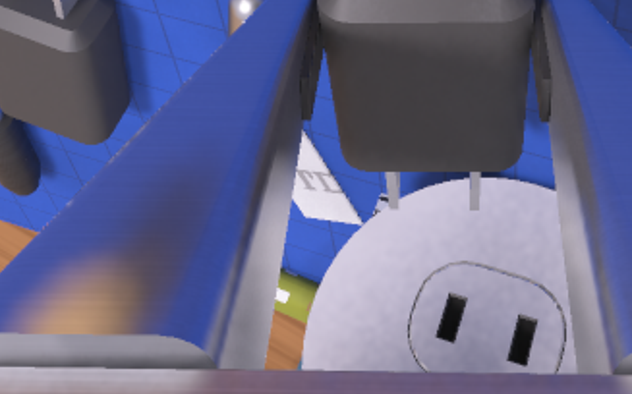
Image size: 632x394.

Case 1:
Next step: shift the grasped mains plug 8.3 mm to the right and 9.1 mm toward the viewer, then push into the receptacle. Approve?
No. Roll the grasped mains plug 17° clockwise, as seen from its back end. Then make that move, and guide it straight in.
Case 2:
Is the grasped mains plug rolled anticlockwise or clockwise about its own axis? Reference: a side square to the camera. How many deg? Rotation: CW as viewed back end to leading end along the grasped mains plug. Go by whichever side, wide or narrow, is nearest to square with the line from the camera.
3° clockwise
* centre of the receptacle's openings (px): (486, 328)
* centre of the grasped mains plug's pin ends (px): (434, 192)
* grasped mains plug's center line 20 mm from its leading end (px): (431, 127)
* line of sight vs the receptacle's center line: 22°
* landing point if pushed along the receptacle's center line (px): (438, 276)
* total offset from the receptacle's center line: 12.4 mm
